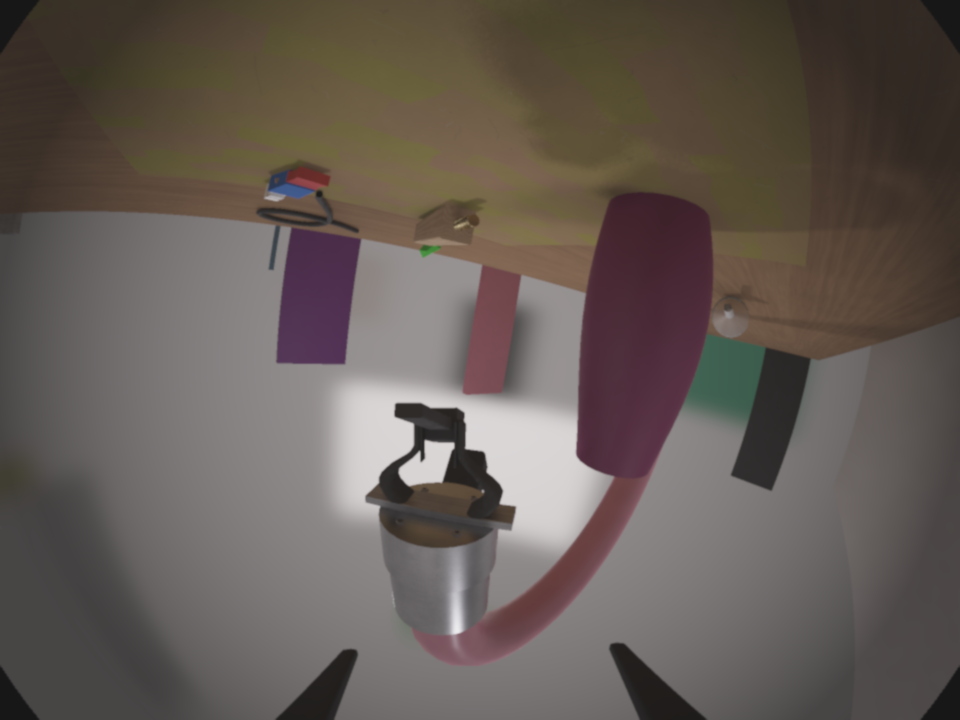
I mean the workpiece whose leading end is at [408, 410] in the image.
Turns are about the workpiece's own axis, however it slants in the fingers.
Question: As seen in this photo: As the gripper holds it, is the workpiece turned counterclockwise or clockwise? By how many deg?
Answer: Counterclockwise, 7°
